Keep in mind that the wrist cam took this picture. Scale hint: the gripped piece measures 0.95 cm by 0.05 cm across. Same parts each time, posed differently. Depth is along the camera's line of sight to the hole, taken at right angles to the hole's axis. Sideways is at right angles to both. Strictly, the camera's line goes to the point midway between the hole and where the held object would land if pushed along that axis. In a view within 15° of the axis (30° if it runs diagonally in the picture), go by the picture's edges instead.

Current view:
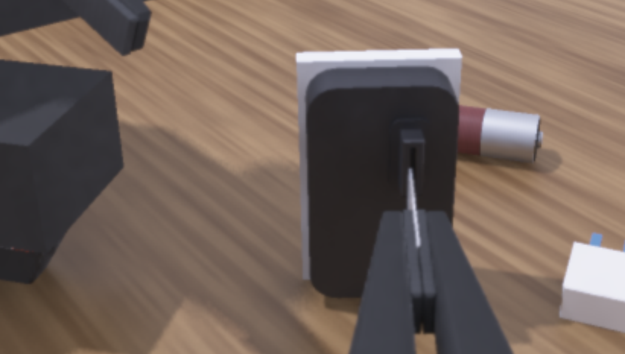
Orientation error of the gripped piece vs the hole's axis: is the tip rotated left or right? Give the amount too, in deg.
3° right
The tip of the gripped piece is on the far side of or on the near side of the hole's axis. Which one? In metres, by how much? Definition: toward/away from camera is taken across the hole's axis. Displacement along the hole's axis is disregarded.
0.0004 m to the near side
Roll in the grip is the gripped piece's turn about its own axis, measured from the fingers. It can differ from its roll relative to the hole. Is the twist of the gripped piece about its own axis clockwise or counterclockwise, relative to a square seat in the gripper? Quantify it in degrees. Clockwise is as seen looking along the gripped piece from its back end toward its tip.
0°
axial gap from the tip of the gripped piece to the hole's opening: 0.0077 m

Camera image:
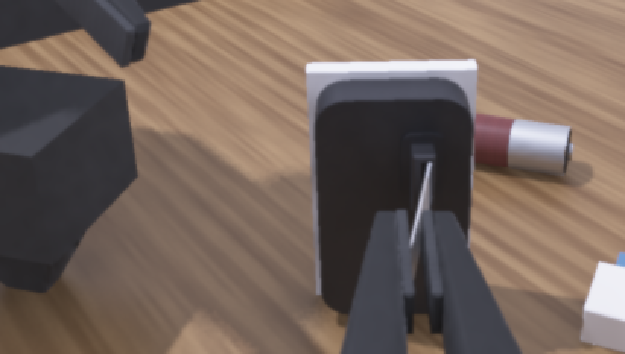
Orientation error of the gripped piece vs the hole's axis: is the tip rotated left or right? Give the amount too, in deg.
14° right
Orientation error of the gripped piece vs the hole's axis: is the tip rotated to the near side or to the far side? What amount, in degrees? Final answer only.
9° to the near side
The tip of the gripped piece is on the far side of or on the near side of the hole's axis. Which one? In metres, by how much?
0.0017 m to the near side
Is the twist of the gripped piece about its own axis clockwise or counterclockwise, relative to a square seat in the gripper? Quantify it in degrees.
4° counterclockwise
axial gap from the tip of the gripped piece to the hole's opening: 0.0011 m

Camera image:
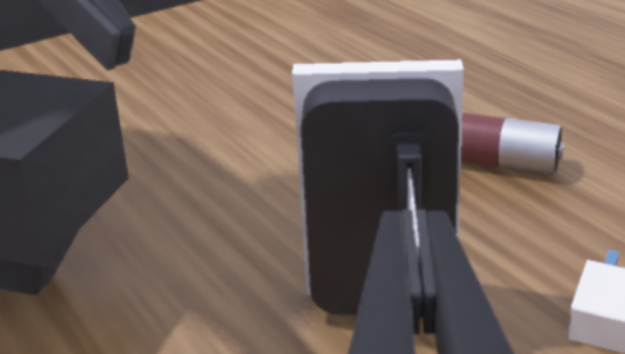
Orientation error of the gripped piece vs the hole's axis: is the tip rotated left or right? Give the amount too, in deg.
0°
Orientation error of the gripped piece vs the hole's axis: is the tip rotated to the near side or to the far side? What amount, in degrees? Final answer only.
0°
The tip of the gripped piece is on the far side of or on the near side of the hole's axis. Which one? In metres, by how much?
0.0000 m
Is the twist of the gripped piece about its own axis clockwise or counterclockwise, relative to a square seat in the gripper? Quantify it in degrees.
2° counterclockwise
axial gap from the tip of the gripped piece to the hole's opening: 0.0013 m

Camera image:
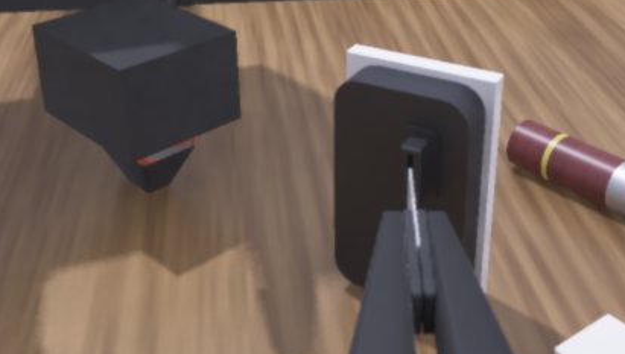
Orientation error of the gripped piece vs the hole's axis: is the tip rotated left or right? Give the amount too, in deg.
23° left
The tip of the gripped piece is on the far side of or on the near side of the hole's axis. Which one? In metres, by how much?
0.0041 m to the near side
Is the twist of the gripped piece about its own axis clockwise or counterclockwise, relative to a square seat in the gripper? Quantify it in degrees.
0°
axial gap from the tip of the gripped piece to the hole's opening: 0.0083 m

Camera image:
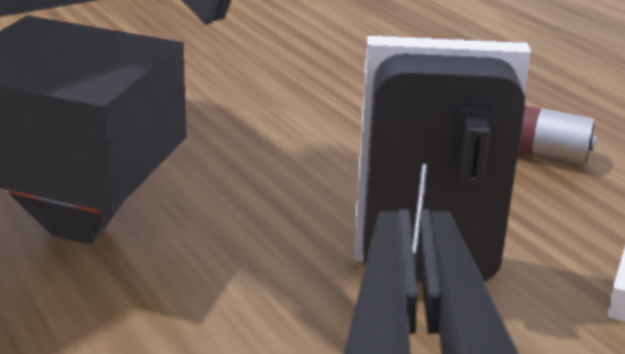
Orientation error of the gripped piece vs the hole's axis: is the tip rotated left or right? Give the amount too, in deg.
9° right
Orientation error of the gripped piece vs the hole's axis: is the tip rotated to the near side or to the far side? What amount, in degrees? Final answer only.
5° to the near side
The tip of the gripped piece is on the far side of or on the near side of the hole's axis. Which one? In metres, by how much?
0.0032 m to the near side
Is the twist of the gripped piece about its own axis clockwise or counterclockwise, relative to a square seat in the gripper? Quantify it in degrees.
1° clockwise
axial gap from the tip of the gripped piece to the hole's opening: 0.0113 m

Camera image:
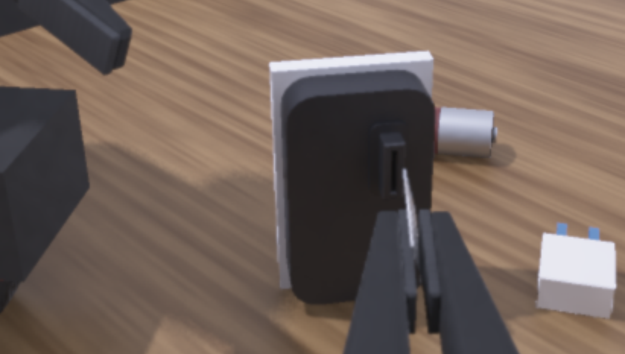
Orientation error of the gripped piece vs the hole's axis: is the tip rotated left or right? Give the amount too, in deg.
9° right
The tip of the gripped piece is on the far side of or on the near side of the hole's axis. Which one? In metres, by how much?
0.0013 m to the near side
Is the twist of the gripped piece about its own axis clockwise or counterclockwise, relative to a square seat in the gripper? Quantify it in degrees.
13° counterclockwise
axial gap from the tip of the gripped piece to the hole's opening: 0.0097 m

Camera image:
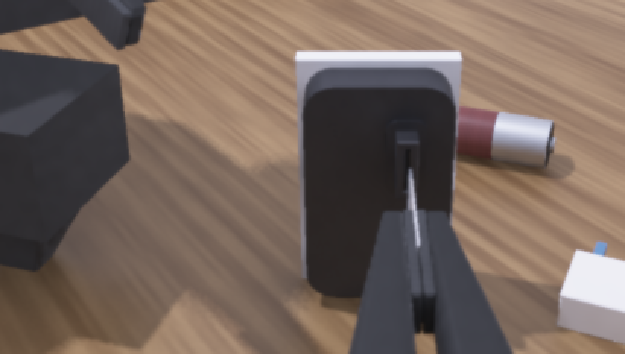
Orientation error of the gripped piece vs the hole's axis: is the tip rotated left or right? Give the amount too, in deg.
0°
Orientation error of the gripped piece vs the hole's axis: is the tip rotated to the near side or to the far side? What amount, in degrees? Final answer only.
0°
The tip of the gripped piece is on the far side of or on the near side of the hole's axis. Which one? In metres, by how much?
0.0000 m
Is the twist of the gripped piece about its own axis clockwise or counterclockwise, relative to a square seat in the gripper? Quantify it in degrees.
0°
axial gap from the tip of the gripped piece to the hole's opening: 0.0070 m

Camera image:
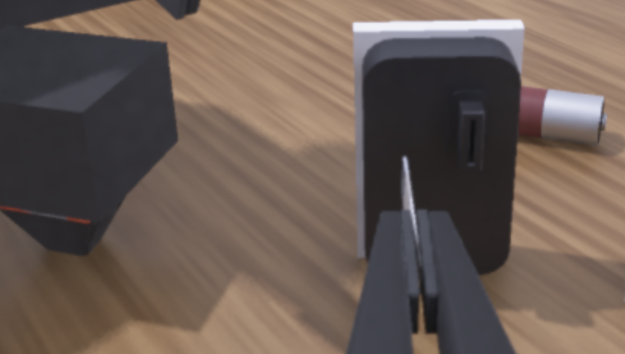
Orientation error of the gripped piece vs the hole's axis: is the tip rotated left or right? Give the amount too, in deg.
0°
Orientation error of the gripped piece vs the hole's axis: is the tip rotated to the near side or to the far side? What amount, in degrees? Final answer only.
20° to the near side
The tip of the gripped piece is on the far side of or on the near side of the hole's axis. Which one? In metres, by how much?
0.0011 m to the far side
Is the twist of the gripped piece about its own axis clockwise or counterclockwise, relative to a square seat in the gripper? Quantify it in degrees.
1° clockwise
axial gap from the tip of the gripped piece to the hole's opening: 0.0055 m
